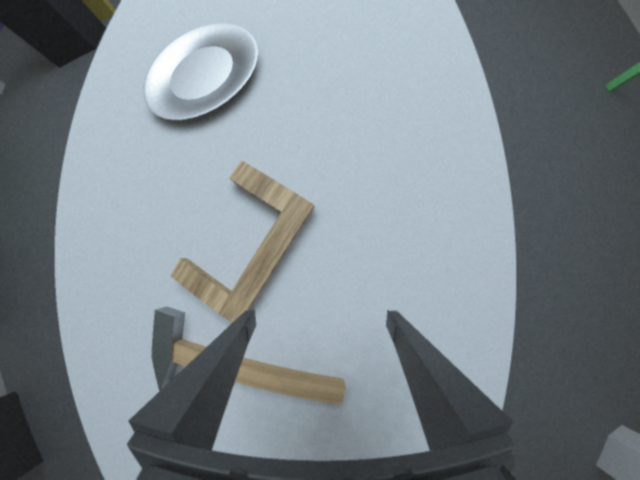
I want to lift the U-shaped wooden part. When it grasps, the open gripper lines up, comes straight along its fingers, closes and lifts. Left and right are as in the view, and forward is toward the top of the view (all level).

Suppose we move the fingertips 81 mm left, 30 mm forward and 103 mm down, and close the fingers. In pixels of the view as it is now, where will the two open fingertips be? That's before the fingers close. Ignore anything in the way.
(197, 258) and (266, 259)

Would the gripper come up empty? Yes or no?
Yes
